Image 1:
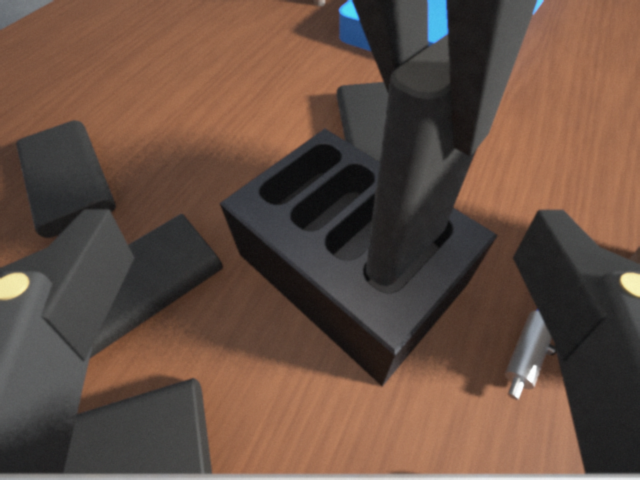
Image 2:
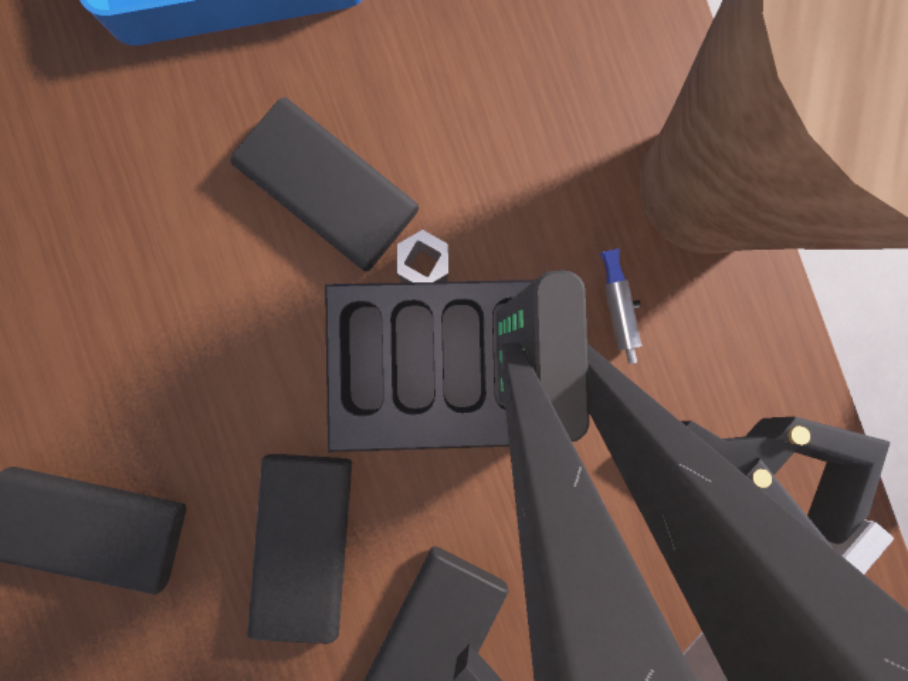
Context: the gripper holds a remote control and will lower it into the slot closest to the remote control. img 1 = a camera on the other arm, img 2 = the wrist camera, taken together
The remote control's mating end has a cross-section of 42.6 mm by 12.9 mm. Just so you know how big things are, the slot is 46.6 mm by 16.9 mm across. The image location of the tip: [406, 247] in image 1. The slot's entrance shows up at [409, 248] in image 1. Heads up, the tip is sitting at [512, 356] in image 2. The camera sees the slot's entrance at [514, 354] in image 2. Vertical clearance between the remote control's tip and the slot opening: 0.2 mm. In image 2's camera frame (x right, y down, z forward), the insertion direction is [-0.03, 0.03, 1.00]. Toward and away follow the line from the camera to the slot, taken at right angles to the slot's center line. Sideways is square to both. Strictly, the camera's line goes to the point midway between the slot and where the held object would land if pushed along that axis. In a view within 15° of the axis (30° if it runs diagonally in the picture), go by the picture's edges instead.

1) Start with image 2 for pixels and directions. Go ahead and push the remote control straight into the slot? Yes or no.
Yes. It's lined up and straight, so guide it straight in.
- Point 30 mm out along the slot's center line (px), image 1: [423, 201]
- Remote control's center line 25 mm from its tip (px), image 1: [417, 209]
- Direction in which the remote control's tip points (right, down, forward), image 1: [0.03, 0.57, 0.82]
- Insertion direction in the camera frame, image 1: [0.03, 0.57, 0.82]
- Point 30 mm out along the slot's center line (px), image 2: [527, 354]
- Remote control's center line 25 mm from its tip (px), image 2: [522, 356]
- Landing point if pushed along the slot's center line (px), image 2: [512, 356]
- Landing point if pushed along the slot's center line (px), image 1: [406, 247]
